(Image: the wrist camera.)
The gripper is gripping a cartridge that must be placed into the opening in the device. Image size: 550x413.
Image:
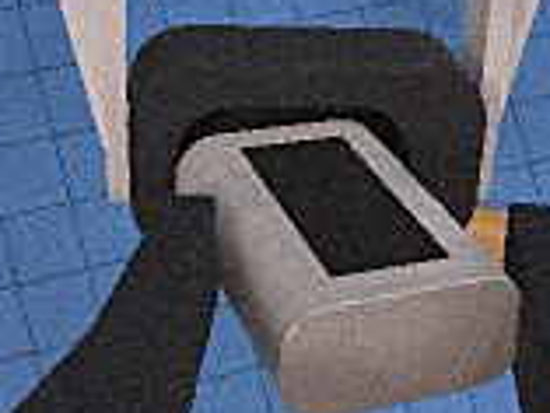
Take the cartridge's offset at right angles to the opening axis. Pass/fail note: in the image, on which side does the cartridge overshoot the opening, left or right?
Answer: Left
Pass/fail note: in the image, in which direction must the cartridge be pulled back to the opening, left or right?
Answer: Right
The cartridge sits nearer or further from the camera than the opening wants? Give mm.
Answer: Nearer, 1.0 mm.
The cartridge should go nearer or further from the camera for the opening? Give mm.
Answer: Further, 1.0 mm.
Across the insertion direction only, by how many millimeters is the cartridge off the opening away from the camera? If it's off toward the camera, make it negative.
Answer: -1.0 mm
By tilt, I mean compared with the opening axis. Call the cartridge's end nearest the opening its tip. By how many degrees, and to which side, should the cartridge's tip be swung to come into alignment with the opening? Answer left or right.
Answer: 12 degrees, right
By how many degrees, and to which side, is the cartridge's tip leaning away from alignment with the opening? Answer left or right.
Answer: 12 degrees, left
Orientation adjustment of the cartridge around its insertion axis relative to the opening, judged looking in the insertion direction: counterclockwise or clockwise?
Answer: clockwise
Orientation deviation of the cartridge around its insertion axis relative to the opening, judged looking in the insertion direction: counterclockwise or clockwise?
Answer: counterclockwise
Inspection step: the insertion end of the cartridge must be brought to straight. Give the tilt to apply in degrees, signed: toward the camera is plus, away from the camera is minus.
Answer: -4°
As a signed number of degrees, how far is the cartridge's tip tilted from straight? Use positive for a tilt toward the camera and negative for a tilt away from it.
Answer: +4°
